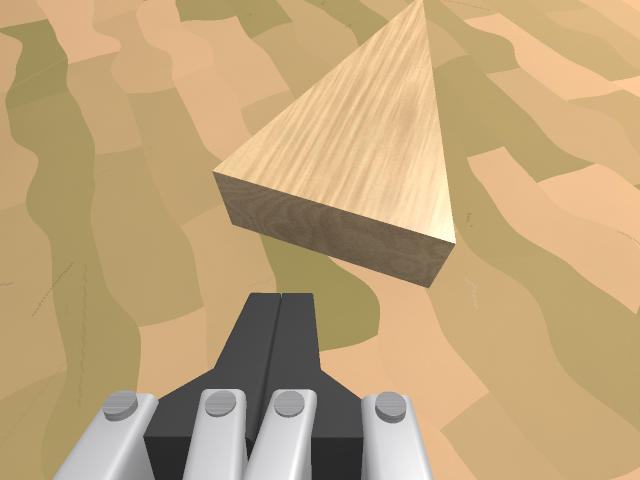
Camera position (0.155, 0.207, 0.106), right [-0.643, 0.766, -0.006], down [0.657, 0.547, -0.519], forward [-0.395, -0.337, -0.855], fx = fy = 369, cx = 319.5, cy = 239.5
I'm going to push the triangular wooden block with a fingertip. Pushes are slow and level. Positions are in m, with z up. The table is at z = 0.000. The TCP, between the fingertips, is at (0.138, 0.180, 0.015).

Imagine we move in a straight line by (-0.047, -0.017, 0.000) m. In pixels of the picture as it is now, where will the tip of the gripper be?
(344, 180)

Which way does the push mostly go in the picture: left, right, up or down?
up

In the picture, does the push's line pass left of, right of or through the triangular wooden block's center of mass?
Through it

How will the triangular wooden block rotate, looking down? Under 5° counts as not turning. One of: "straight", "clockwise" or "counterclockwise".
straight

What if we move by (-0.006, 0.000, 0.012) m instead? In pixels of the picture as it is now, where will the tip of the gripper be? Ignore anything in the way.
(295, 290)
